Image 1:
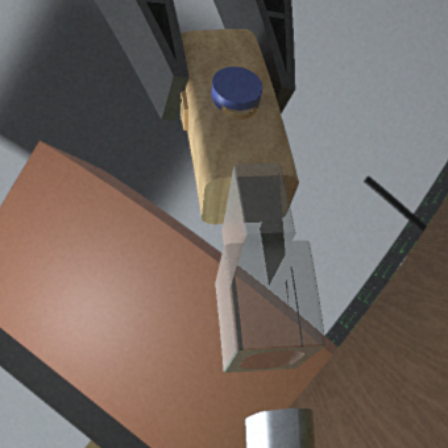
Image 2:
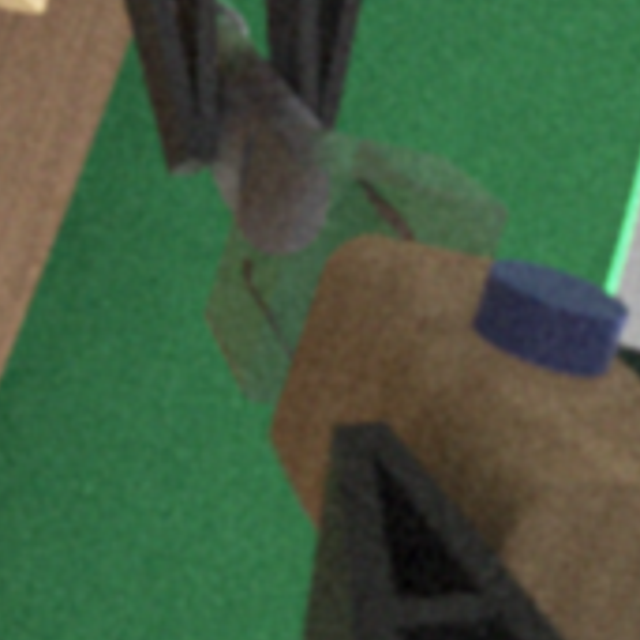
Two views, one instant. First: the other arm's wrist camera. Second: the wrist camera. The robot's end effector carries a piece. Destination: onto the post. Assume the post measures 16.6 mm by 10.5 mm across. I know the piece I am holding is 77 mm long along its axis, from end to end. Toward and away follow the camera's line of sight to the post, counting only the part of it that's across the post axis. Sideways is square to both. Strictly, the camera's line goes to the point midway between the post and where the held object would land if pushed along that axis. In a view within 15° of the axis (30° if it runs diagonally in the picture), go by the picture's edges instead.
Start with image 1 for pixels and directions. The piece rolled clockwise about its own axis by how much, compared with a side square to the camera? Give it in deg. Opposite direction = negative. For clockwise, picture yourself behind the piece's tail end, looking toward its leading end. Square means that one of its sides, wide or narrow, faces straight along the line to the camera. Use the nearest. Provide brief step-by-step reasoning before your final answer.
Across its leading end, its midline runs from [229, 363] to [311, 358]
Square to the camera, that would run from [229, 364] to [312, 356]
So it's rolled about 12° counterclockwise
Answer: -12
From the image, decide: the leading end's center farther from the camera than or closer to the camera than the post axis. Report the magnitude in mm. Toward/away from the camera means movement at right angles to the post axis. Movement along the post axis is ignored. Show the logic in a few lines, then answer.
Image 1: leading end at [270, 360], post at [278, 415]
Image 2: leading end at [305, 234], post at [284, 186]
Let g be the gap along the axis, d the offset away from image 1's camera, and s the offset to the right in image 1
s ≈ -0.8 mm
In image 1 it looks 10.6 mm out along the axis: 0.99 g - 0.12 d = 10.6
In image 2 it looks -0.9 mm across the axis (right is positive): -0.87 d - 0.49 s = -0.9
Solving: g = 10.9 mm, d = 1.5 mm
Answer: Farther, 1.5 mm
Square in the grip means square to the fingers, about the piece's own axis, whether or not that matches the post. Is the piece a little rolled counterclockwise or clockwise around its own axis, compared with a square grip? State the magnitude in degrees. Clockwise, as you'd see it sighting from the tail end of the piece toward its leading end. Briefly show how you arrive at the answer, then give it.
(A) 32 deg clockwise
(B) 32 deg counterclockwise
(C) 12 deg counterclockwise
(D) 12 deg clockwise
Across its leading end, its midline runs from [229, 363] to [311, 358]
Square in the fingers, that would run from [231, 361] to [307, 360]
So it's rolled about 12° clockwise
Answer: D
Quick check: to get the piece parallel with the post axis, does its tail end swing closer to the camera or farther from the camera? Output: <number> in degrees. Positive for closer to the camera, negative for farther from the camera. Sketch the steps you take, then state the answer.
Leading end at [270, 360]
50 mm back along its center line: [236, 142]
If it were straight, that would be at [239, 148]
The difference has a component of 5.9 px closer to the camera
At about 2.57 px/mm, that's 5.9 / 2.57 = 2.3 mm
Its tail end leans asin(2.3 / 50) = 3° that way, so its leading end points farther from the camera
Answer: -3
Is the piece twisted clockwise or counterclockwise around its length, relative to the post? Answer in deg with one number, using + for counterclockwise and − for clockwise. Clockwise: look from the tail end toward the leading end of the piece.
-12
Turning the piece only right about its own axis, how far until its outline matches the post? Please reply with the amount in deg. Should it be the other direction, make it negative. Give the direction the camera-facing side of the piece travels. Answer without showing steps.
+12
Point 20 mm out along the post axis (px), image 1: [269, 313]
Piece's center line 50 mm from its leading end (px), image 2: [466, 448]
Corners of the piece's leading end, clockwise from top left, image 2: [261, 114], [408, 147], [344, 347], [201, 319]
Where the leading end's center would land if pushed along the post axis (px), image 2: [284, 200]
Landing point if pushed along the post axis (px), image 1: [274, 416]
